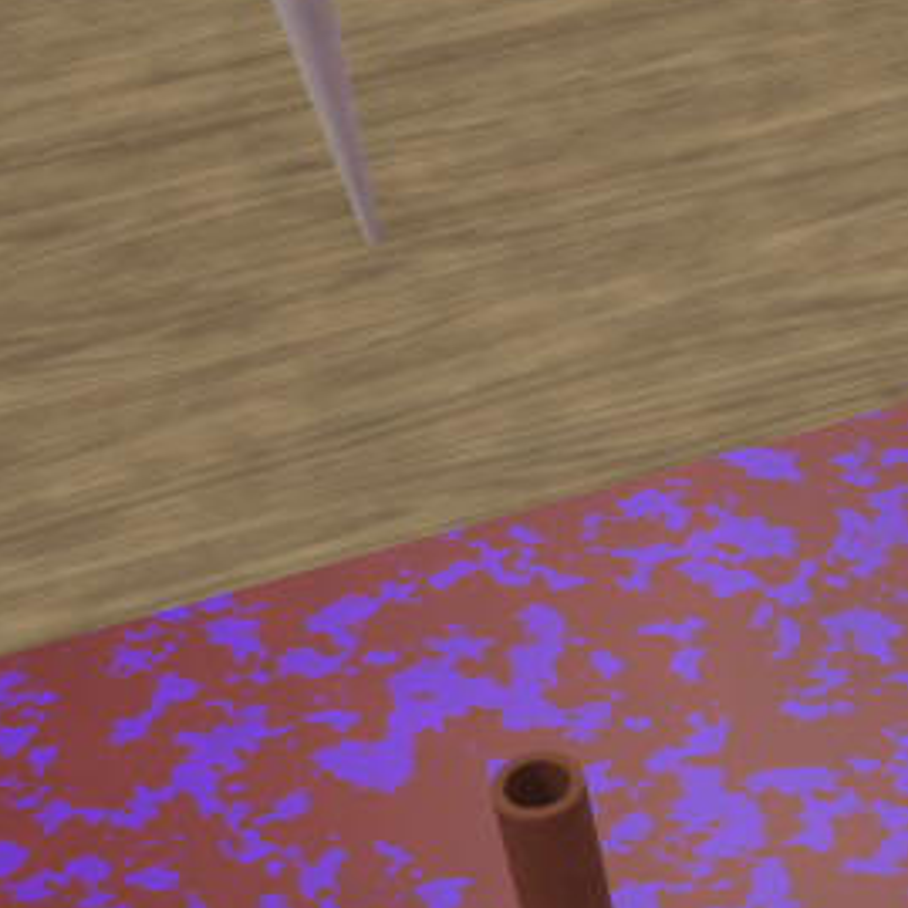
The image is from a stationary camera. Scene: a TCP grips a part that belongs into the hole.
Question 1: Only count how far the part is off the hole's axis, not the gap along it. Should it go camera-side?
No.

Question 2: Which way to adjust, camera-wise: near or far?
Far.

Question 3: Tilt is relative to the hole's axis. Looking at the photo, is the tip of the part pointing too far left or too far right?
It's pointing too far right.

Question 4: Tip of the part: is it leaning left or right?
Right.

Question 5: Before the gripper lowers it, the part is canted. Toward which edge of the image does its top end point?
Left

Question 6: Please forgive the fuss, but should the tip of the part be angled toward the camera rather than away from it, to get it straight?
Yes

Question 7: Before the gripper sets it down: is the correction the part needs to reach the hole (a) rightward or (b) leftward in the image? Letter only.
a
